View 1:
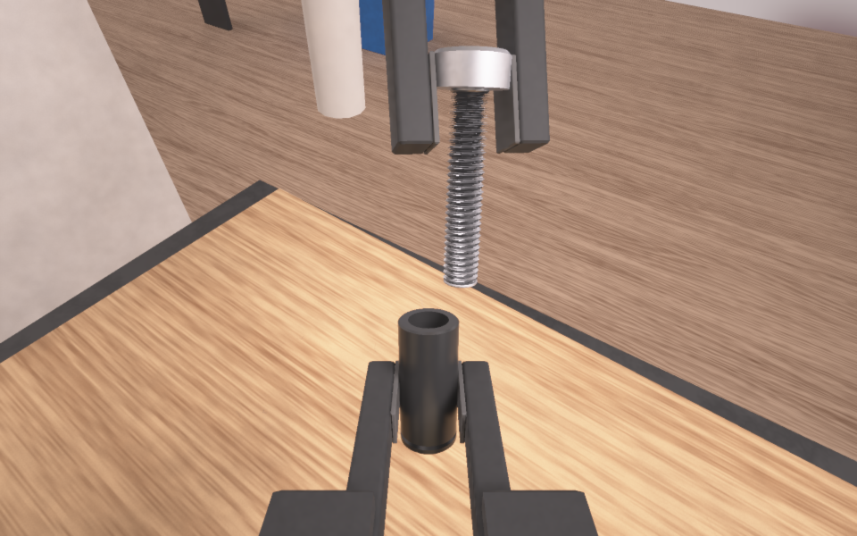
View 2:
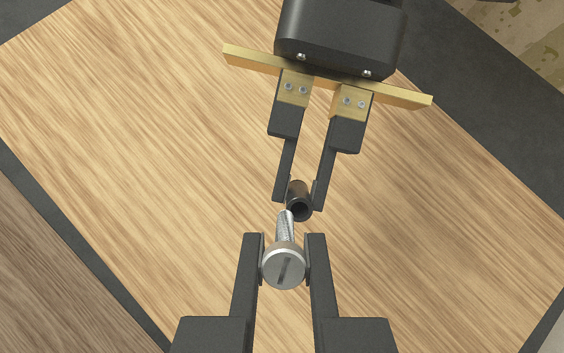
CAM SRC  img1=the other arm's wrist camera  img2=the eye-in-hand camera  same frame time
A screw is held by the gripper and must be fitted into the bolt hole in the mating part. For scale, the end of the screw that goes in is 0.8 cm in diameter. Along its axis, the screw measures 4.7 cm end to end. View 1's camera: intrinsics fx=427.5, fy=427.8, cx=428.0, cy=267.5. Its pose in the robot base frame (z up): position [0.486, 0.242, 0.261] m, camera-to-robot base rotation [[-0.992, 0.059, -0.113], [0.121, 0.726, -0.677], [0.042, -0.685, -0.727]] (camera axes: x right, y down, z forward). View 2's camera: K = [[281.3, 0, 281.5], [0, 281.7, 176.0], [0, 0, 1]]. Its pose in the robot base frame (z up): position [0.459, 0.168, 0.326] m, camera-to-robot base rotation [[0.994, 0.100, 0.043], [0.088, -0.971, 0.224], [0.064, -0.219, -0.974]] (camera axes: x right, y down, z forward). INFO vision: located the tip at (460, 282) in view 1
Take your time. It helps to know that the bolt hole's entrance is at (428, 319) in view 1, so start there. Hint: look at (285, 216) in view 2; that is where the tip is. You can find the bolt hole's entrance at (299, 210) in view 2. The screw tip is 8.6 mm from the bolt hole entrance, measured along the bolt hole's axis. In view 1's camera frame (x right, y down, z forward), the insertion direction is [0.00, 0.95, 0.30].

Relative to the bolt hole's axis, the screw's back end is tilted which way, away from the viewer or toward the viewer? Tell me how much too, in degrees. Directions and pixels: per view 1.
Toward, 2°
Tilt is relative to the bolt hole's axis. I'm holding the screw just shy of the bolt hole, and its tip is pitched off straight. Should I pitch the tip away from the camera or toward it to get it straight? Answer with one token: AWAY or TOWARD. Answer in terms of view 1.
TOWARD
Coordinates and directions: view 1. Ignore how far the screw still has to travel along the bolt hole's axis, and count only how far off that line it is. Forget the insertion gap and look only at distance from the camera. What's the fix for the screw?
Move it toward the camera.
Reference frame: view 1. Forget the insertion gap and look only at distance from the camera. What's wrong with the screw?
Too far from the camera.
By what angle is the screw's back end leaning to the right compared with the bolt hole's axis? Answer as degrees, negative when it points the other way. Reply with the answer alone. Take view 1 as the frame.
1
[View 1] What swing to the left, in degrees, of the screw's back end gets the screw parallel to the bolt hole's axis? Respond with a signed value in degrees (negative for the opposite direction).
1
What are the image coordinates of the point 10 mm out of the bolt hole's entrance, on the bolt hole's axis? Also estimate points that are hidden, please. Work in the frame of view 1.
(428, 278)
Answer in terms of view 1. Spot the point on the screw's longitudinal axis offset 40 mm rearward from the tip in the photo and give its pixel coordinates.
(469, 91)
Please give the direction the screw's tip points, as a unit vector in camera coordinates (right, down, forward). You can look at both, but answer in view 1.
[-0.02, 0.94, 0.34]
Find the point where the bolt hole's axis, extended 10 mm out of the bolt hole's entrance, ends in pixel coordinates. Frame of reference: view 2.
(300, 218)
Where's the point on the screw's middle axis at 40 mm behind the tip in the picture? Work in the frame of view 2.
(284, 259)
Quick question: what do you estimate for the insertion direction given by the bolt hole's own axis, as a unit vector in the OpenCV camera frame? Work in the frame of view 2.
[0.01, -0.28, 0.96]
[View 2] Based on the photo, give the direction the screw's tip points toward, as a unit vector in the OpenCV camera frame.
[0.02, -0.24, 0.97]
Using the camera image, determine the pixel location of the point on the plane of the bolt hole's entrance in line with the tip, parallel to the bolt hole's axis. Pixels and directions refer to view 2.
(285, 209)
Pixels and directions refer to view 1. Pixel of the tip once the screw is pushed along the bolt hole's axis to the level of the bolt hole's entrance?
(459, 316)
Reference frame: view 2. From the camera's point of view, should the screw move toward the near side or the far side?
Toward the far side.
